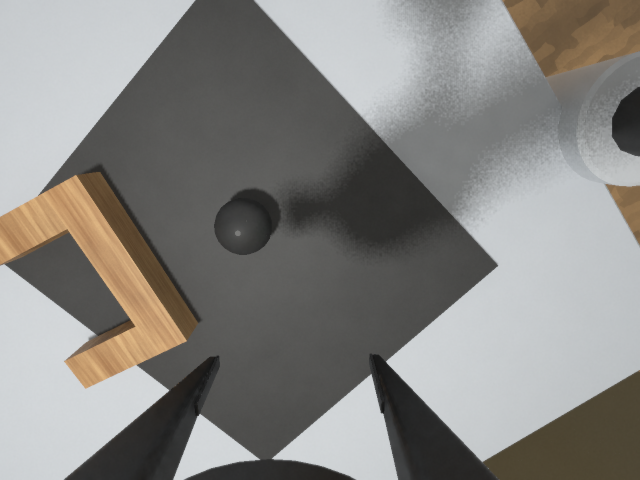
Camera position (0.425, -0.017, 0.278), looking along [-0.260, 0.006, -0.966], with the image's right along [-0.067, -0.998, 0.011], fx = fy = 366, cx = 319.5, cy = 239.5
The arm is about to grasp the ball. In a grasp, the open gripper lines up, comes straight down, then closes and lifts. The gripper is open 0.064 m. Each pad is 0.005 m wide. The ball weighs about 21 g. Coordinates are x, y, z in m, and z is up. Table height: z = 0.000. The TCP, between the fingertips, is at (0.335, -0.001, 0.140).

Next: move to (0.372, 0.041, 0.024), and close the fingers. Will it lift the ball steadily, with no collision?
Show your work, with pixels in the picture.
Open fingertips: (194, 224) and (284, 223)
Their height above the table: 0.024 m
Way in: clear.
The fingers overlap it by 0.017 m from their tips.
Width at the pads: 0.038 m
Once gripped, the pads press on it about 10° from head-on.
Weight: about 21 g
Center of mass: (243, 226), 0.003 m horizontally from the middle of where it's gripped
The pads can hold that.
Answer: Yes
